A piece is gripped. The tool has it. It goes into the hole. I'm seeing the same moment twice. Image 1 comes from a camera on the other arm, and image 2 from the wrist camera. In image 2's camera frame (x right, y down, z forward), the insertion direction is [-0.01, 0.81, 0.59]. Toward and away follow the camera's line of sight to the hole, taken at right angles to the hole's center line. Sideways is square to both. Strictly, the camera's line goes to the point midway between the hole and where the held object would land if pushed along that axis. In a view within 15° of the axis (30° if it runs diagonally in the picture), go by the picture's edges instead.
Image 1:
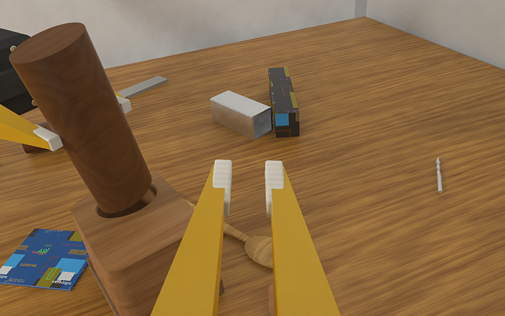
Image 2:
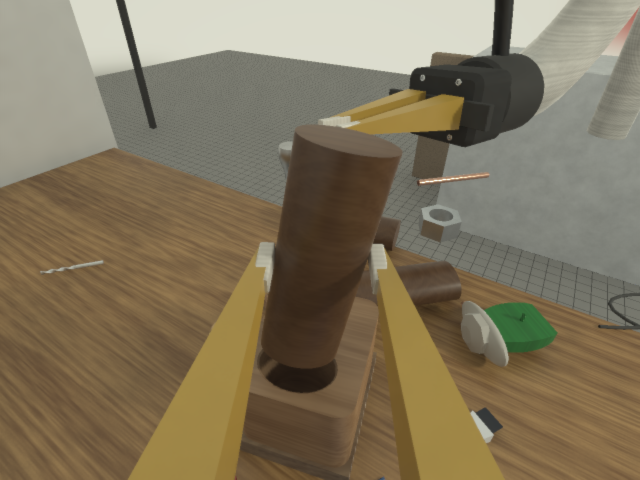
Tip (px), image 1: (126, 190)
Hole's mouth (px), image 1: (127, 199)
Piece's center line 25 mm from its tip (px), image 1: (112, 163)
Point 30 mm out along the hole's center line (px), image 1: (116, 162)
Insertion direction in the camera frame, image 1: [0.08, 0.83, 0.55]
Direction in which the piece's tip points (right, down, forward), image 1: [0.15, 0.71, 0.69]
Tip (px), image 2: (299, 344)
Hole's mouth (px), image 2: (297, 363)
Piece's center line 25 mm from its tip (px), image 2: (307, 309)
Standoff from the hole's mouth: 10.2 mm
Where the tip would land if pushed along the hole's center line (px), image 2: (299, 357)
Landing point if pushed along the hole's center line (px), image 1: (129, 202)

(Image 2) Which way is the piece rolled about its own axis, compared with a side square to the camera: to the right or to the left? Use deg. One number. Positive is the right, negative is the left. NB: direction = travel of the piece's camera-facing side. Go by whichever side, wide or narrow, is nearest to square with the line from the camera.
8

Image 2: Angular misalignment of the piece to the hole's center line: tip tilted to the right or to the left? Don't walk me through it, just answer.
Left

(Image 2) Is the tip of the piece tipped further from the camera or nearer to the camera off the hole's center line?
Nearer

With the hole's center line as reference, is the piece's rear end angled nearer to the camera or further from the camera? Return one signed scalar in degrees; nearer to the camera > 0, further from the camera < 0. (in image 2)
-3

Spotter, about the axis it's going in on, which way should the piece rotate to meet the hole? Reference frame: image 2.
Clockwise

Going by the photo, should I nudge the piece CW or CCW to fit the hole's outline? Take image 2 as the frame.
Nudge it 17° CW.

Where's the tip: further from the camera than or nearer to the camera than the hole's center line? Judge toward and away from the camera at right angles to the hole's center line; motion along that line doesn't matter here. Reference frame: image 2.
Further

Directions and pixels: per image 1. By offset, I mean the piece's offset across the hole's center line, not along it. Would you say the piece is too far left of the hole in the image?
No
